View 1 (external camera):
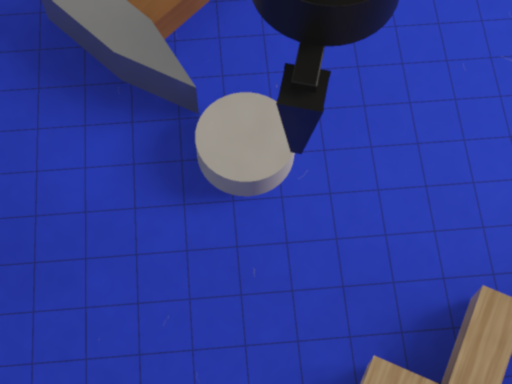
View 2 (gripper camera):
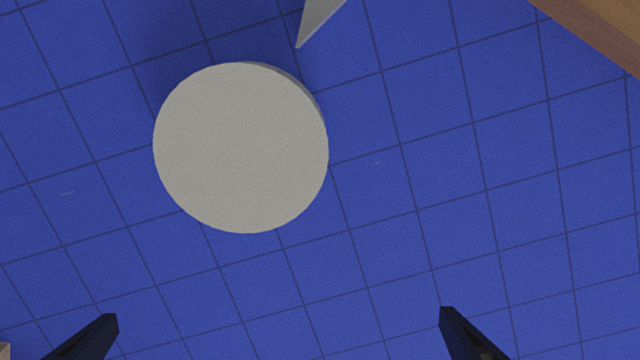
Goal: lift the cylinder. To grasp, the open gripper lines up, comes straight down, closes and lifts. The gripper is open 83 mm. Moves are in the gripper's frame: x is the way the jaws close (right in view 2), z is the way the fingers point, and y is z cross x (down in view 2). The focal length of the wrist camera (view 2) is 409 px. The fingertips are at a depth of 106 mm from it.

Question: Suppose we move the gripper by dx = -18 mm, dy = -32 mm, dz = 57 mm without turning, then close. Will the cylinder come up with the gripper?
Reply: Yes

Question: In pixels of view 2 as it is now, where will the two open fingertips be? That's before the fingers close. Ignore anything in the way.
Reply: [124, 150] and [350, 146]
